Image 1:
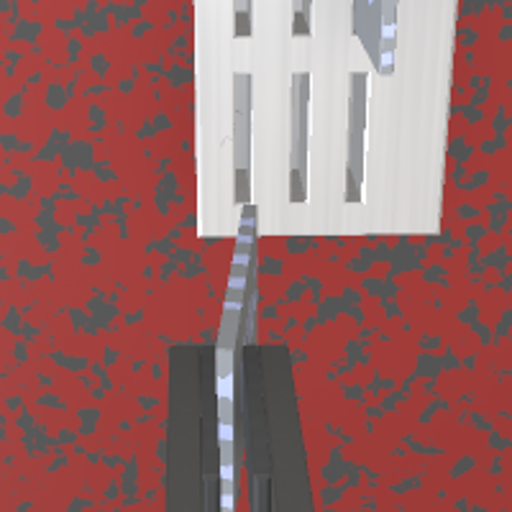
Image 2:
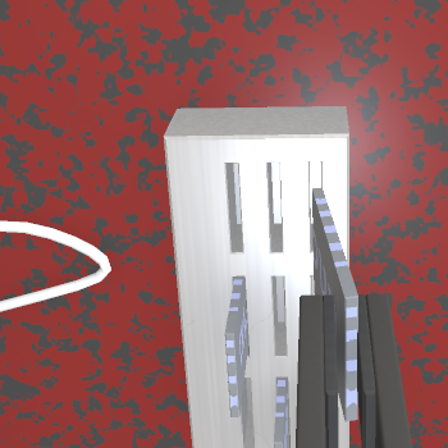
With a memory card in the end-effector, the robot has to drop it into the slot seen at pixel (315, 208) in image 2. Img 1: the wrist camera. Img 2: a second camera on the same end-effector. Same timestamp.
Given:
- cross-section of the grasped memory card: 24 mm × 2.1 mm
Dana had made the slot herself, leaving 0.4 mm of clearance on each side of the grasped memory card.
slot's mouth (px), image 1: (243, 141)
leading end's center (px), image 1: (250, 275)
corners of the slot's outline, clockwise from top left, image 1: (235, 75), (251, 74), (251, 204), (235, 204)
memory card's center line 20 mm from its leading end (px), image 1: (236, 366)
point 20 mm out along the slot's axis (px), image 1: (251, 200)
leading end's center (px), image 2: (318, 240)
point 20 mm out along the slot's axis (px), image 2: (316, 259)
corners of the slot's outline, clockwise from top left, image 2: (308, 162), (320, 162), (322, 252), (310, 252)
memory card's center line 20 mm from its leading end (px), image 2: (337, 308)
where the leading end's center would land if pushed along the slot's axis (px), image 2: (317, 175)
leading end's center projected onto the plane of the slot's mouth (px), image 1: (240, 187)

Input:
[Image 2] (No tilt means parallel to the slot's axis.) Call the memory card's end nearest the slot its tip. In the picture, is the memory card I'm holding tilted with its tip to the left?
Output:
Yes

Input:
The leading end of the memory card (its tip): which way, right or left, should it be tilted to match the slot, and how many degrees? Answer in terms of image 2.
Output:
Right, 9°

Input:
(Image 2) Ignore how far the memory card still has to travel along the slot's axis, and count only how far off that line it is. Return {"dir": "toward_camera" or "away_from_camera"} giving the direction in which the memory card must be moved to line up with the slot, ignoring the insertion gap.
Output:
{"dir": "away_from_camera"}

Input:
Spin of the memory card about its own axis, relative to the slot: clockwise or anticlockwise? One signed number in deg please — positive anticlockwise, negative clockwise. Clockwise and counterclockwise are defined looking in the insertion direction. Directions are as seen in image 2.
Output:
0

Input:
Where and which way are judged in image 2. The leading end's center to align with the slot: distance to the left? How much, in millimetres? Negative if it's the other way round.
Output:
0

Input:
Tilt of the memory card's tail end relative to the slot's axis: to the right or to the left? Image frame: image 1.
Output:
left

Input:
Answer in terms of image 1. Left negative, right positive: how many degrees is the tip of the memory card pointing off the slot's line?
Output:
9°
